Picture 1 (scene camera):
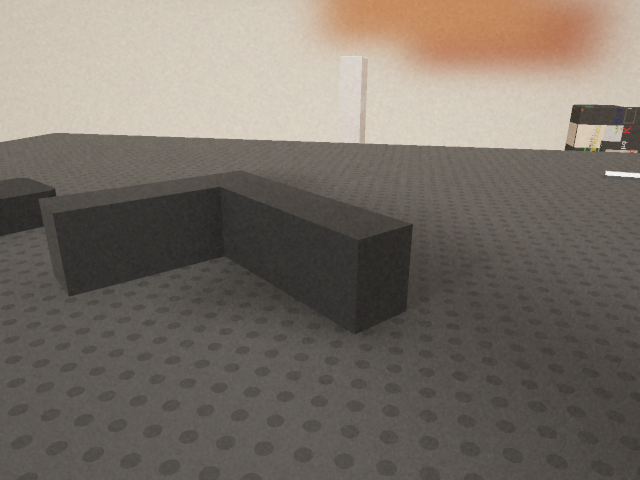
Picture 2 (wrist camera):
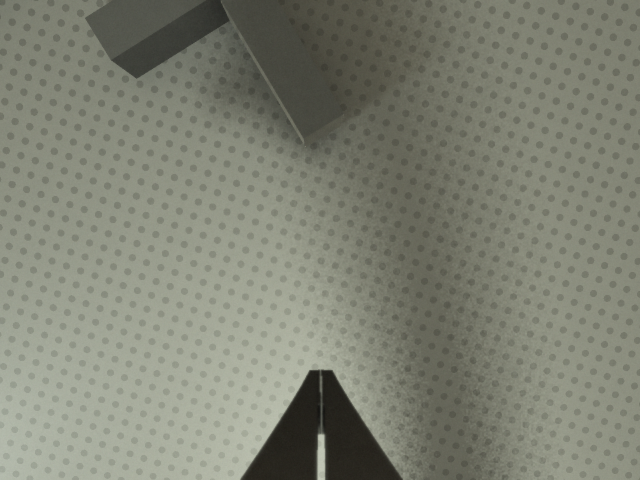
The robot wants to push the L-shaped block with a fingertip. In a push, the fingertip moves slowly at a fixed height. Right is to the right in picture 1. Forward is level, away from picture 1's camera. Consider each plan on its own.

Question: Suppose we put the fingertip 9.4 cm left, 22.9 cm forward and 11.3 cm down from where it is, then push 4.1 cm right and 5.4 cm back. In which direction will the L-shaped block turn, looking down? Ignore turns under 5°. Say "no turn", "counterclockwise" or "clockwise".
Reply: clockwise

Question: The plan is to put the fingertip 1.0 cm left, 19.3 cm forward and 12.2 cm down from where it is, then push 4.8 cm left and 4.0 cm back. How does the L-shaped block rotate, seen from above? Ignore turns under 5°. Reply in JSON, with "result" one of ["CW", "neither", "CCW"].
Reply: {"result": "CW"}

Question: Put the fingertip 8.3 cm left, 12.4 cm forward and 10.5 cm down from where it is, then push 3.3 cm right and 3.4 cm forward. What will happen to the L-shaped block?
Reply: It slides, and turns counterclockwise by about 20° (seen from above).

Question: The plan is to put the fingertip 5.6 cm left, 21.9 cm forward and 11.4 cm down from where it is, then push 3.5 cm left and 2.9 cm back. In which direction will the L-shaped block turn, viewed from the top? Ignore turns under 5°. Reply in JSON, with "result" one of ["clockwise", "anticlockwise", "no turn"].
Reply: {"result": "anticlockwise"}

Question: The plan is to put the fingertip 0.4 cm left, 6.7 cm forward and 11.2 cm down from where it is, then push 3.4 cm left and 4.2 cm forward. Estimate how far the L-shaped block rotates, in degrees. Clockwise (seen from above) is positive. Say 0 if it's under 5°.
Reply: 0

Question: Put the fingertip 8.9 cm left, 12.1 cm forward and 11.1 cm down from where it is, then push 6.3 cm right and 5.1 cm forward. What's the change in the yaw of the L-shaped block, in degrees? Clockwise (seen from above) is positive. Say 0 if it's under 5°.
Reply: -33

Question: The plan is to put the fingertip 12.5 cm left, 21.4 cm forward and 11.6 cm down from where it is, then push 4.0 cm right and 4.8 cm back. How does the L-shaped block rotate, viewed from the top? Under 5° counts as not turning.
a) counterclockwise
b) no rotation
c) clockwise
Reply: b

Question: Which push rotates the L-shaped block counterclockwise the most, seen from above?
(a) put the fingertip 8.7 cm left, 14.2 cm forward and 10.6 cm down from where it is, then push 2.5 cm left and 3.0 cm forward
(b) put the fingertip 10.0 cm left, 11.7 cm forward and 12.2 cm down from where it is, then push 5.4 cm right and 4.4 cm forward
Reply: (b)
